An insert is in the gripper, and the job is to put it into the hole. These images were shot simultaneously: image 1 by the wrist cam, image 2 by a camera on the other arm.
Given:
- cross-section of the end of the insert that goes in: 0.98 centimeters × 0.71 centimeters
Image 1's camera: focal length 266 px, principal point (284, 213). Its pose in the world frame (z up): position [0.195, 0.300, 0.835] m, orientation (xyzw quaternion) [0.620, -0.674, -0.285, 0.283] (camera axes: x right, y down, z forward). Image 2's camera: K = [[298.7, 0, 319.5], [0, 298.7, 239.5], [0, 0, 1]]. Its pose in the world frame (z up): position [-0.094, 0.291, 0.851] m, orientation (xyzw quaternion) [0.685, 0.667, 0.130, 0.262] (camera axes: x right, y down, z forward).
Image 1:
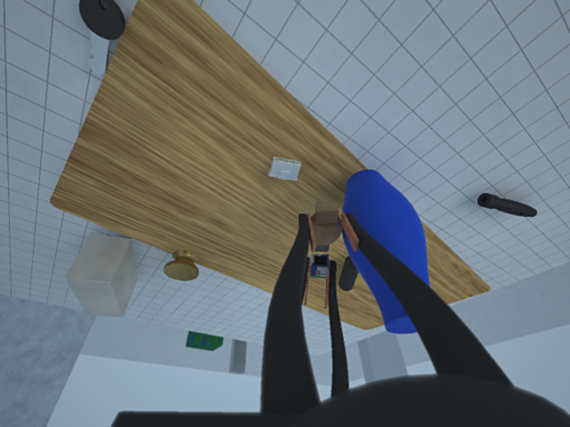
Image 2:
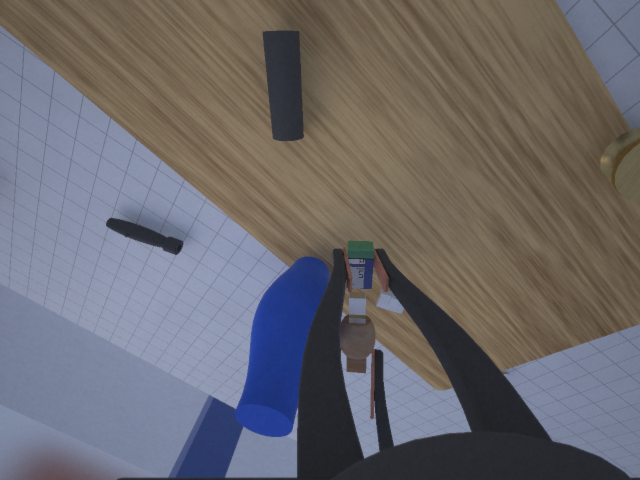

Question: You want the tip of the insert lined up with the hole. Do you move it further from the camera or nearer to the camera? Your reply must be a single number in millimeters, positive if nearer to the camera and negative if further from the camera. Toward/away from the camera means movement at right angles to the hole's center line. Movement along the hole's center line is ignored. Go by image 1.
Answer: 5.0

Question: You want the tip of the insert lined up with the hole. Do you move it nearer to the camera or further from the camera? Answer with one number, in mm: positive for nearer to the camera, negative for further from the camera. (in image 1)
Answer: 5.0

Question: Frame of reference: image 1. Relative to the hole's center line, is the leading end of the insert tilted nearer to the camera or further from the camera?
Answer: further

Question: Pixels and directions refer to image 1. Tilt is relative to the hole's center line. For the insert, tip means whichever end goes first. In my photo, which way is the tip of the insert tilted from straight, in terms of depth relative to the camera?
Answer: Away from the camera

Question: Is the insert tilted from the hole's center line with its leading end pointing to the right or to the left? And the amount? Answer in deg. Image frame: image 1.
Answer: right, 1 deg

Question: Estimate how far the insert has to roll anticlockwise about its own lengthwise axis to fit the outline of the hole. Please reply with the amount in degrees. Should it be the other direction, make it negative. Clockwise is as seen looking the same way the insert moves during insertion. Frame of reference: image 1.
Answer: -3
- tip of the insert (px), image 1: (321, 247)
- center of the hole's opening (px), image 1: (320, 260)
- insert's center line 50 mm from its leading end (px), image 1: (326, 212)
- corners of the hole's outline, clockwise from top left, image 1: (313, 255), (326, 256), (326, 264), (313, 264)
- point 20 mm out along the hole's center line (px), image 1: (322, 248)
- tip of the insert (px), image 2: (357, 295)
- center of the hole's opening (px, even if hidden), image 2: (358, 283)
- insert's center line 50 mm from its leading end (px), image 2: (356, 361)
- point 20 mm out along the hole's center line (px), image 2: (357, 312)
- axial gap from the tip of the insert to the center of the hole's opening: 11.4 mm
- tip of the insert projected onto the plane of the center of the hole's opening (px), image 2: (358, 278)
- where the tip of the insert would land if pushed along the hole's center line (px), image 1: (320, 254)
